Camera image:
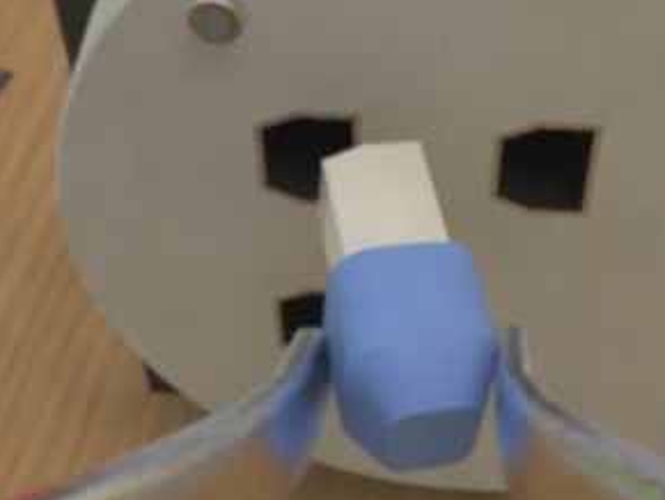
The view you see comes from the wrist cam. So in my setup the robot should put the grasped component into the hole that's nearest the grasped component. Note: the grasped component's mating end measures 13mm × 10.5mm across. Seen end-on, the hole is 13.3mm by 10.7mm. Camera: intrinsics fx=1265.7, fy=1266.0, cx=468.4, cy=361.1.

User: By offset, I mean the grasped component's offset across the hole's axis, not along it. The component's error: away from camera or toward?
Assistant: Toward the camera.
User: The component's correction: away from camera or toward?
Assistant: Away from the camera.
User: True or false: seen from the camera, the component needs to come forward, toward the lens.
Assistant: False
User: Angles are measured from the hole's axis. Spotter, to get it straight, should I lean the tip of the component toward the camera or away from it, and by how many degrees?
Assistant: Away from the camera, 4°
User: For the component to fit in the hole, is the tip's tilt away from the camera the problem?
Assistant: No
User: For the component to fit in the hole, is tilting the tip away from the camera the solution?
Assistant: Yes
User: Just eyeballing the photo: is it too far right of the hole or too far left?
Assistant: It's too far right.
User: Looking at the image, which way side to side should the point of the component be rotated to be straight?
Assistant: Right
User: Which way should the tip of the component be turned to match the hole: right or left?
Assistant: Right
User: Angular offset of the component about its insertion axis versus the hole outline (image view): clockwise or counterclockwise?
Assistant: clockwise
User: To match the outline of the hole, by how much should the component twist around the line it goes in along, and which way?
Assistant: Anticlockwise, 6°.
